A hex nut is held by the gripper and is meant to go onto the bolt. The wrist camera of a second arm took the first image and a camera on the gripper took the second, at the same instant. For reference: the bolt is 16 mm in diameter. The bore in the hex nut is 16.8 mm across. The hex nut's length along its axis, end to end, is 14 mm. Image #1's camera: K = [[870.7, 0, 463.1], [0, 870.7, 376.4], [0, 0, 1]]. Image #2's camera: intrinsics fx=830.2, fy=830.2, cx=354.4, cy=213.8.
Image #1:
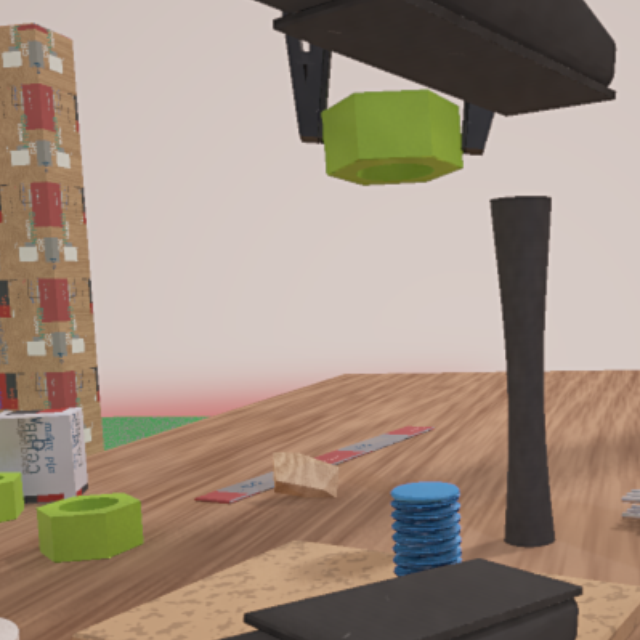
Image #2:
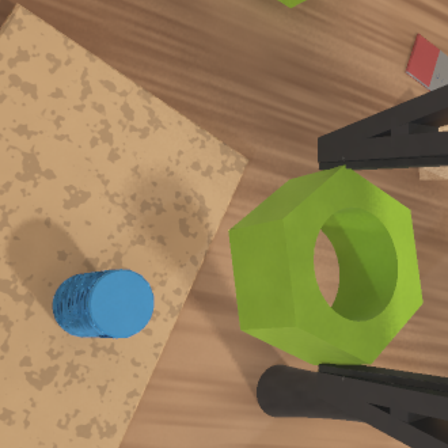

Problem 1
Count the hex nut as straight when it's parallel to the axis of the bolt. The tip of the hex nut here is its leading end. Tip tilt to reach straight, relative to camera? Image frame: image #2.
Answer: 5° away from the camera.
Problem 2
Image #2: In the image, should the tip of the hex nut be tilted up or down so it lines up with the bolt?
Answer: up
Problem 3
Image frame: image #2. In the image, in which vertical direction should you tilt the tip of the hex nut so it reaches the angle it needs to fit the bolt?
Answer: Up
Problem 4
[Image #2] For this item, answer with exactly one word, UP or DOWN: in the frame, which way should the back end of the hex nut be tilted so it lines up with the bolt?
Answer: DOWN
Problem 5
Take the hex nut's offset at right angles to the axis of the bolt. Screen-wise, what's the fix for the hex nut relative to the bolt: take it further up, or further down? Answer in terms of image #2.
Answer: Take it further down on the screen.
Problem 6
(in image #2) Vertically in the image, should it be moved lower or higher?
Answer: Lower
